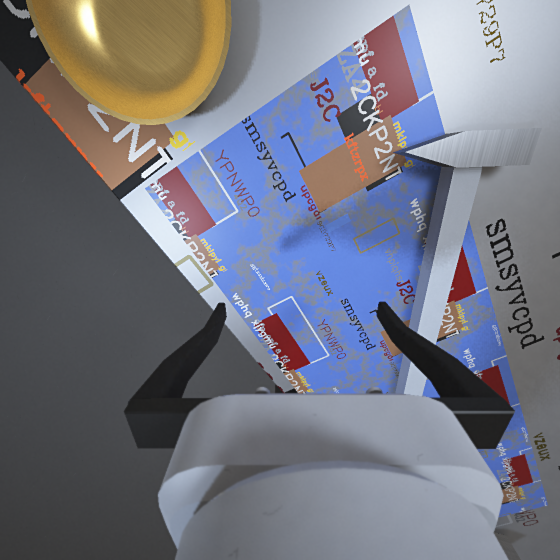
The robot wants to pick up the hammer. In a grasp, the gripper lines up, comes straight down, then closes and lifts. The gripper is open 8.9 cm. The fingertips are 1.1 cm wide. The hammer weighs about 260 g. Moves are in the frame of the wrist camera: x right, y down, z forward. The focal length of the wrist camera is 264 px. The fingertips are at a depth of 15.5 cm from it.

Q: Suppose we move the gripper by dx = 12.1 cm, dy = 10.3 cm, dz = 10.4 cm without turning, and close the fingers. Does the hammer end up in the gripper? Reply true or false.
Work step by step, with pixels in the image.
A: Open fingertips: (370, 402) and (461, 402)
Their height above the table: 2.3 cm
Way in: clear.
Between the pads: nothing. They close 0.8 cm short of it.
Answer: false
